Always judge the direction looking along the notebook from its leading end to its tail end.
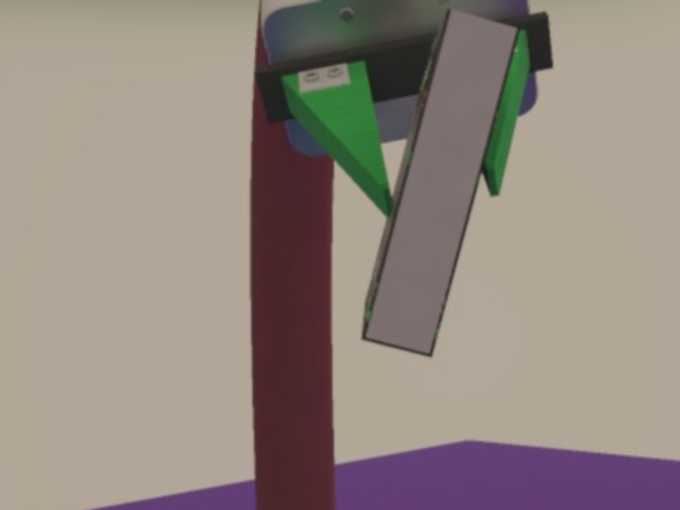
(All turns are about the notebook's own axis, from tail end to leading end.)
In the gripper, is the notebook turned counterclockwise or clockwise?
clockwise
